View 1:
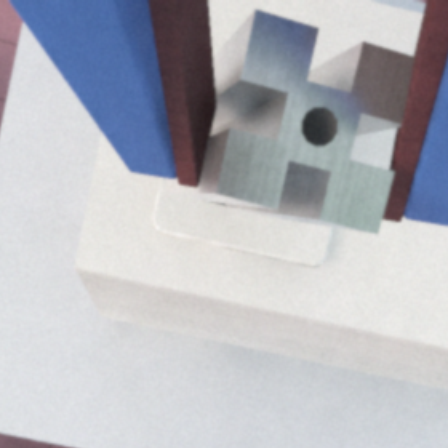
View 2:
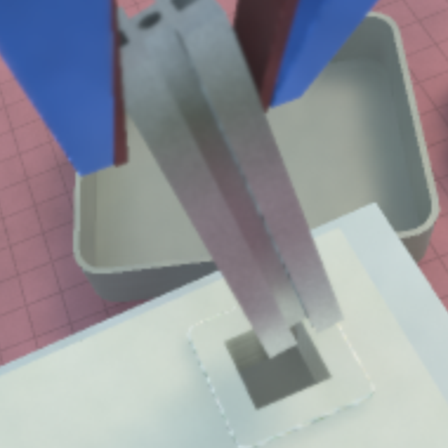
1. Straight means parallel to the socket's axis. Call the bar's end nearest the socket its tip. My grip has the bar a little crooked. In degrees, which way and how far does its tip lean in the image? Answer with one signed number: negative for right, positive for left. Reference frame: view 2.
-14°
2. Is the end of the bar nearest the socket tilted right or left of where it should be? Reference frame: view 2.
right
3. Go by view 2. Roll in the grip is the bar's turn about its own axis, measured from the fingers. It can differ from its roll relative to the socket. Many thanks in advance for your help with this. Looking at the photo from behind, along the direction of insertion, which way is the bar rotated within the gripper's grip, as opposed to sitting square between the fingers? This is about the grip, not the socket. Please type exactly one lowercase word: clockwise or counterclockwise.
clockwise
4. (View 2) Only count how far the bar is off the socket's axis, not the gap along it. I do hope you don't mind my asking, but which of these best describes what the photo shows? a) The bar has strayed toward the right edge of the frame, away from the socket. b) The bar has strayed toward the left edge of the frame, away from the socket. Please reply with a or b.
a
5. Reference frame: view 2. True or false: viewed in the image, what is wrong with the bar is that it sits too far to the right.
True
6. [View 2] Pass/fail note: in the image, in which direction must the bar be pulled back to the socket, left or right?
Left
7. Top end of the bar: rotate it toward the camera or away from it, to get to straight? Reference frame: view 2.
Toward
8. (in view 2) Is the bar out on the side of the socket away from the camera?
Yes
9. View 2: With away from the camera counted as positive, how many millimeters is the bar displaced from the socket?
5.2 mm
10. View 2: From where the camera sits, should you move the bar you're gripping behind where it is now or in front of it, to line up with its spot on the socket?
In front
